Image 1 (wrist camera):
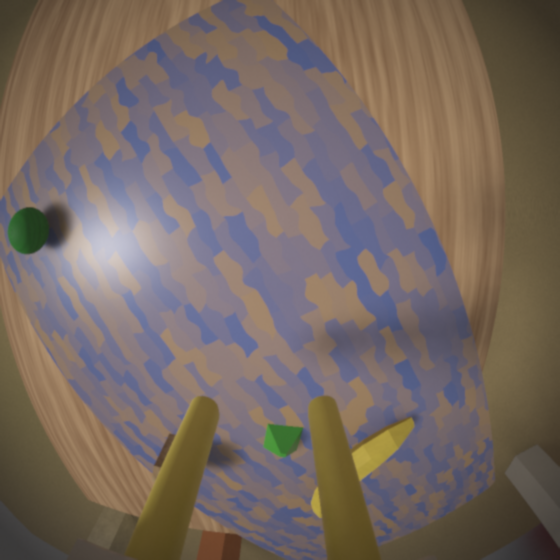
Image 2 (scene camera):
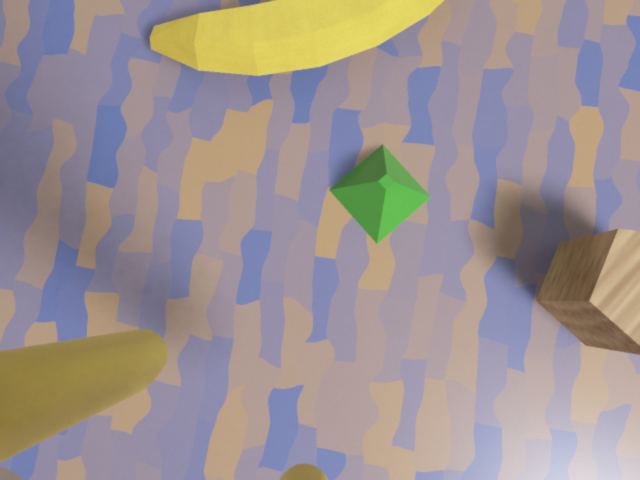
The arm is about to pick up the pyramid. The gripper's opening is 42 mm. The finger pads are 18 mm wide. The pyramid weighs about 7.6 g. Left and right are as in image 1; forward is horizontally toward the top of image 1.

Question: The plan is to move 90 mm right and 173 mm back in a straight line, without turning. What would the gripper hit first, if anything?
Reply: Nothing
